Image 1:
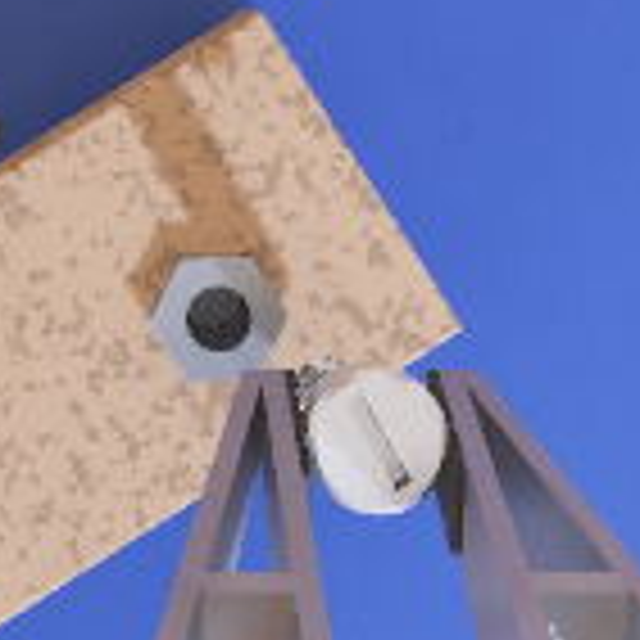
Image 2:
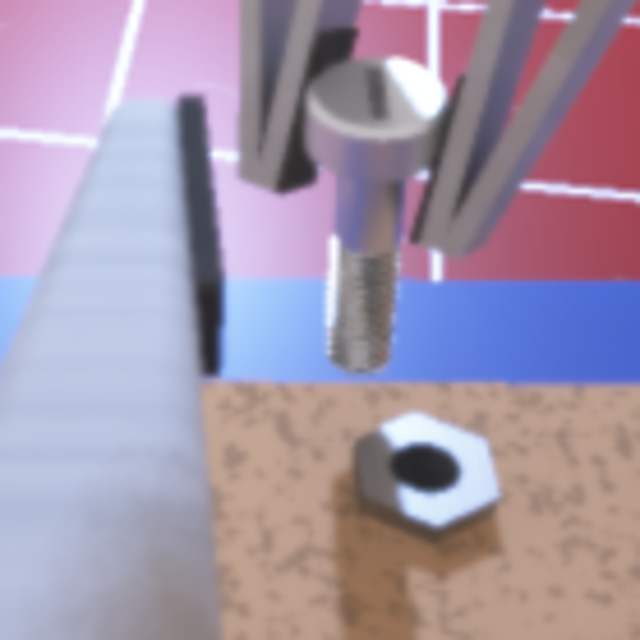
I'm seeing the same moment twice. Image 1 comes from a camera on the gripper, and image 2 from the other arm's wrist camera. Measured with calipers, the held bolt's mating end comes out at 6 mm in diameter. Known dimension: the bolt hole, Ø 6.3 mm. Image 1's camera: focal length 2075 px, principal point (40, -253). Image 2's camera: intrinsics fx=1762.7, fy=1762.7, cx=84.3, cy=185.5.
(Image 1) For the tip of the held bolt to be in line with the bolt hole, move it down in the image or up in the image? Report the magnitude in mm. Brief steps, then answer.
Tip at (323, 387), bolt hole at (218, 319)
Gap along the axis ≈ 4.1 mm
Pushed straight in, it lands at (319, 380)
Its miss has a component of 60.5 px down in the image
Scale that way ≈ 10.68 px/mm
Offset = 60.5 / 10.68 = 5.7 mm
Answer: 5.7 mm up
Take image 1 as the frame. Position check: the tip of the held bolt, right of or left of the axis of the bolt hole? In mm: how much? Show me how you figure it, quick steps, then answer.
Tip at (323, 387), bolt hole at (218, 319)
Gap along the axis ≈ 4.1 mm
Pushed straight in, it lands at (319, 380)
Its miss has a component of 99.4 px right
Scale that way ≈ 10.48 px/mm
Offset = 99.4 / 10.48 = 9.5 mm
Answer: 9.5 mm right
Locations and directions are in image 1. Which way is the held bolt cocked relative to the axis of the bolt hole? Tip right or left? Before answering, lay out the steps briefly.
Tip at (323, 387)
20 mm back along its center line: (360, 424)
If it were straight, that would be at (349, 430)
The difference has a component of 11.1 px right
At about 11.96 px/mm, that's 11.1 / 11.96 = 0.9 mm
Its rear end leans asin(0.9 / 20) = 3° that way, so its tip points left
Answer: left
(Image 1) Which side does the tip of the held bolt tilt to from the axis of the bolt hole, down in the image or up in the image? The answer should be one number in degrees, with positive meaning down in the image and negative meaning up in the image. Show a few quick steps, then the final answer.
Tip at (323, 387)
20 mm back along its center line: (360, 424)
If it were straight, that would be at (349, 430)
The difference has a component of 6.0 px up in the image
At about 12.24 px/mm, that's 6.0 / 12.24 = 0.5 mm
Its rear end leans asin(0.5 / 20) = 1° that way, so its tip points down in the image
Answer: 1
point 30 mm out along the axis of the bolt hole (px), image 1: (240, 372)
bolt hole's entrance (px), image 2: (425, 467)
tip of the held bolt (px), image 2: (358, 355)
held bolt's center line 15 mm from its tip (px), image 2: (368, 224)
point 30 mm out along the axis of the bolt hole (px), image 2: (475, 194)
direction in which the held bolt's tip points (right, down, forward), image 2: [0.04, 0.80, 0.60]
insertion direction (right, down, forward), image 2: [-0.01, 0.80, 0.60]
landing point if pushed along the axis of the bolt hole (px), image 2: (354, 388)
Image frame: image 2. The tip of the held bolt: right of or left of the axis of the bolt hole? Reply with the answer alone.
left
